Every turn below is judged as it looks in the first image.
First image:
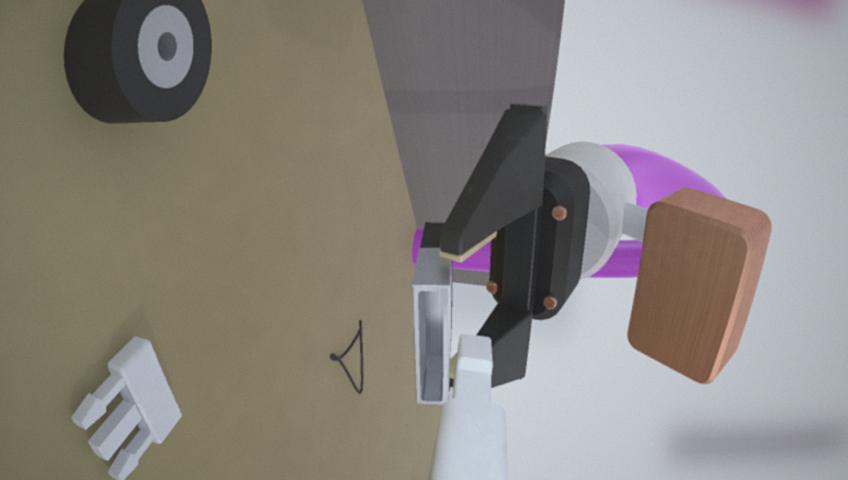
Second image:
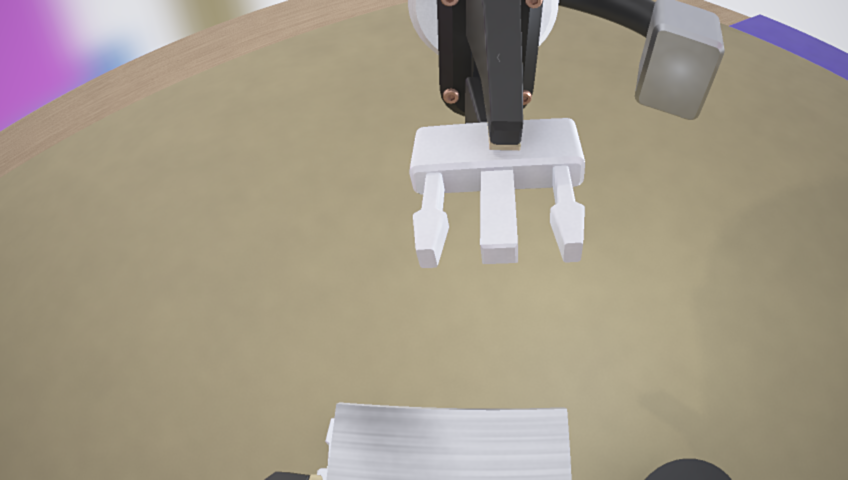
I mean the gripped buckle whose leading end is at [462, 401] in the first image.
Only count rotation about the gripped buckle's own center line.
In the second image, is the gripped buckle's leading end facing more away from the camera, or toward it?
Toward
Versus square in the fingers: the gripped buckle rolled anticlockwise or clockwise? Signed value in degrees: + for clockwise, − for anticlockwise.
7
